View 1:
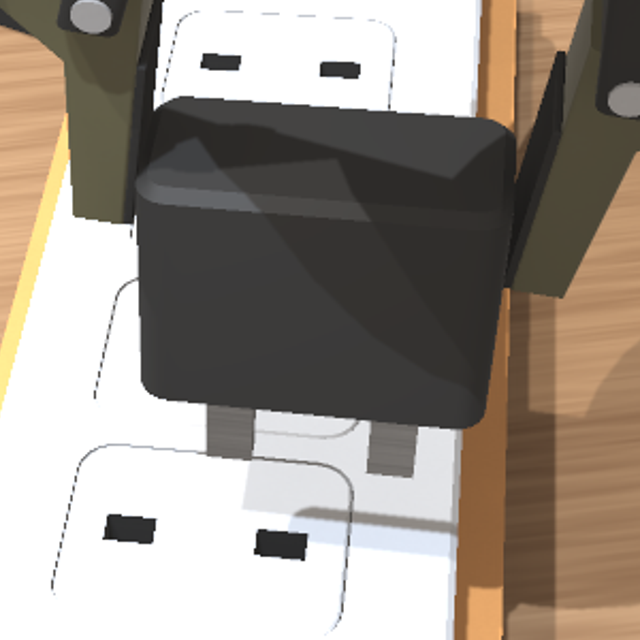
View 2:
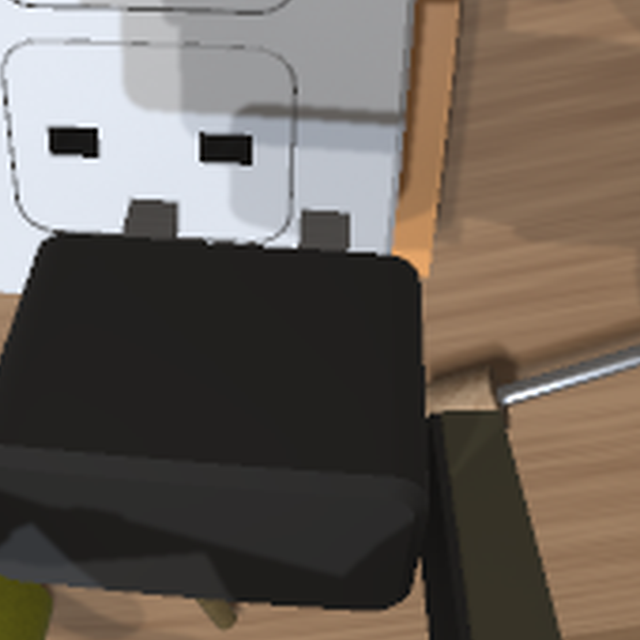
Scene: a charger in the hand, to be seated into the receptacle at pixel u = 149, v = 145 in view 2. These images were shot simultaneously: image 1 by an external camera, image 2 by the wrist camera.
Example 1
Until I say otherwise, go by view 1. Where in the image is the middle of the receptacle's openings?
(204, 536)
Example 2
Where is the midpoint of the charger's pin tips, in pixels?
(309, 459)
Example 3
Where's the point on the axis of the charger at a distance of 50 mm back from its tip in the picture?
(325, 181)
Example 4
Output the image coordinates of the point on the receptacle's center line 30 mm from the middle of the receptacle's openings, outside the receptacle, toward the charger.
(205, 393)
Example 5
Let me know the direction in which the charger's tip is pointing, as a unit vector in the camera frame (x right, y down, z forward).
[0.06, 0.72, 0.69]
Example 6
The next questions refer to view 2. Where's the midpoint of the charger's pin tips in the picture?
(239, 215)
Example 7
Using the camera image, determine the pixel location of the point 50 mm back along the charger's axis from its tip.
(197, 509)
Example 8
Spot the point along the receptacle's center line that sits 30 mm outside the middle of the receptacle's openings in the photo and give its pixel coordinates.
(115, 275)
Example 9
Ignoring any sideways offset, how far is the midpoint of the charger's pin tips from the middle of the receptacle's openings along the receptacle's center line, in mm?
17.6 mm
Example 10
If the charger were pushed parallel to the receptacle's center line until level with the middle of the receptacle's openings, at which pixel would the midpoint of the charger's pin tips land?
(249, 143)
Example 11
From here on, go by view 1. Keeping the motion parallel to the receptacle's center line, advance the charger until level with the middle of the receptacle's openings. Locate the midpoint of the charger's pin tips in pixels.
(305, 540)
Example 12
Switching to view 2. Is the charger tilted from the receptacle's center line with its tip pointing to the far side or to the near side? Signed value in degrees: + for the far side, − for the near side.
0
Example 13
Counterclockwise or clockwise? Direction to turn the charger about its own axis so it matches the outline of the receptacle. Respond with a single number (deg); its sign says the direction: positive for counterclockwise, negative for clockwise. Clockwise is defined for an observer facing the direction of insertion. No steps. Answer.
1
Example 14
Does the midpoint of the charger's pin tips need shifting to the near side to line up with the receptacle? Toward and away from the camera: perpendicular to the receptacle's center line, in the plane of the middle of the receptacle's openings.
No
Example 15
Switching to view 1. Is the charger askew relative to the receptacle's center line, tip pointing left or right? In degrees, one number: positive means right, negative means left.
0
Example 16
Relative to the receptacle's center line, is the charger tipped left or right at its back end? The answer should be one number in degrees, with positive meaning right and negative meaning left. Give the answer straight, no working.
0
